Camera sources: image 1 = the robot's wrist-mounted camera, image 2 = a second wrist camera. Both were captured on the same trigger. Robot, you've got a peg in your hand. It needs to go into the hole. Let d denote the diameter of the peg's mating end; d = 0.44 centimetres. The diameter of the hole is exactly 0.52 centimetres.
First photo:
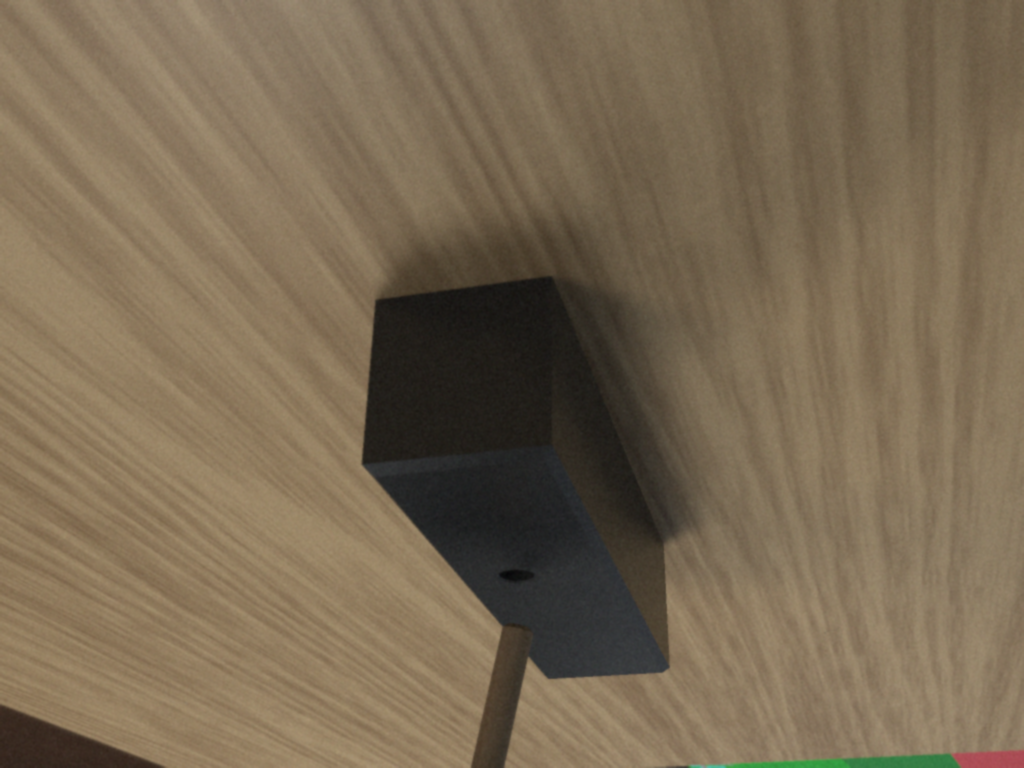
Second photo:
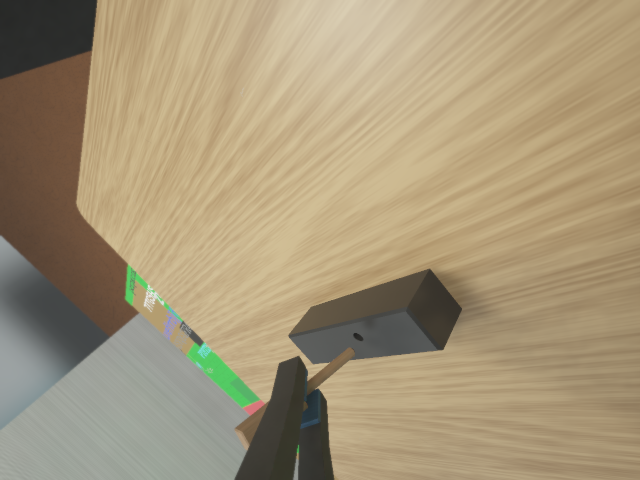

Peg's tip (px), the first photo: [518, 625]
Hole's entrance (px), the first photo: [516, 576]
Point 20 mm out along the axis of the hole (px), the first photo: [514, 717]
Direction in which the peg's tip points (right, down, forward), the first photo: [0.22, -0.92, 0.33]
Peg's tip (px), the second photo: [352, 350]
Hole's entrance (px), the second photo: [358, 337]
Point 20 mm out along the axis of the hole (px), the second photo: [335, 371]
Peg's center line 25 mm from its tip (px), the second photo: [310, 385]
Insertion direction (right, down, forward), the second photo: [0.54, -0.58, 0.61]
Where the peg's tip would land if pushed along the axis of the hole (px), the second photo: [360, 338]
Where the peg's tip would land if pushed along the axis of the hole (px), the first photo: [519, 573]

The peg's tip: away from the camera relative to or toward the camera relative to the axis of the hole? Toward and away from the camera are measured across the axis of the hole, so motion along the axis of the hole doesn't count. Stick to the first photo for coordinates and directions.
Toward

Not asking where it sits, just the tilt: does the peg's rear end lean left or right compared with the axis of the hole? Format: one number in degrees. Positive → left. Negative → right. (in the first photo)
+11.8

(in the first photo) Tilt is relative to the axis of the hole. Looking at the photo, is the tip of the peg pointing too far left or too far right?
It's pointing too far right.

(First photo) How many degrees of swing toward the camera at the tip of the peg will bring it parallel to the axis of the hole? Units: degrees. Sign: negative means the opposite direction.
-9.4

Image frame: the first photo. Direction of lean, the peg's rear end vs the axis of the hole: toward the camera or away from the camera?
Away
